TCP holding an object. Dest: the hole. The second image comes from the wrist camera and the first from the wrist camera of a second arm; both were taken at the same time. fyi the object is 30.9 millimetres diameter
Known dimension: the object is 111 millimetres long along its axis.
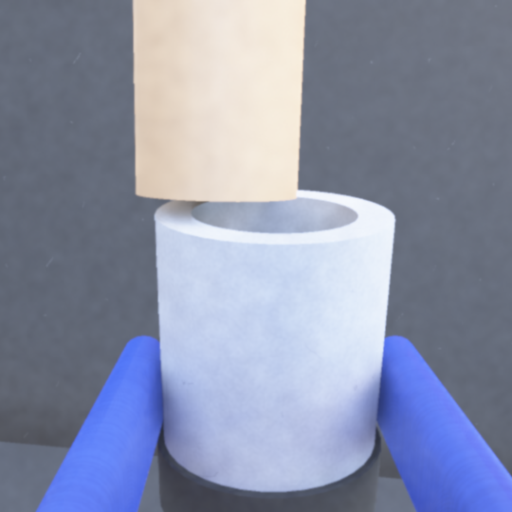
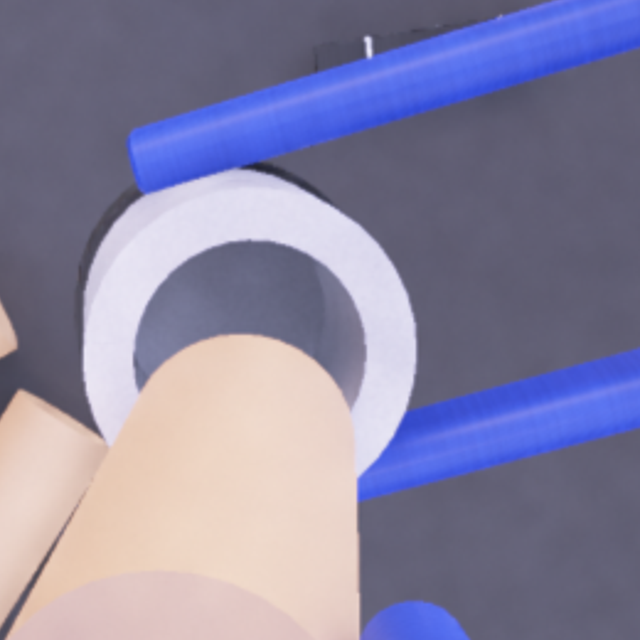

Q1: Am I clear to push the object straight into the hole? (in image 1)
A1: No. Tilt the object's rear end 8° toward the camera, pivoting on its leading end. Shift the object 11 mm right and 5 mm toward the camera. Then slide it straight in.
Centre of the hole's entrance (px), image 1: (274, 212)
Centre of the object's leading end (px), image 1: (216, 195)
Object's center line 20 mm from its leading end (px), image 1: (218, 85)
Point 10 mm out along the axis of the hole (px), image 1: (275, 158)
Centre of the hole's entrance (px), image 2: (249, 358)
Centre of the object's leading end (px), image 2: (240, 448)
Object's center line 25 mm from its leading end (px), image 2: (229, 493)
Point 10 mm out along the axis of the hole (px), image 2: (256, 369)
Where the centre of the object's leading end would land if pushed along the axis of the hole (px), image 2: (239, 445)
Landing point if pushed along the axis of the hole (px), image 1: (216, 206)
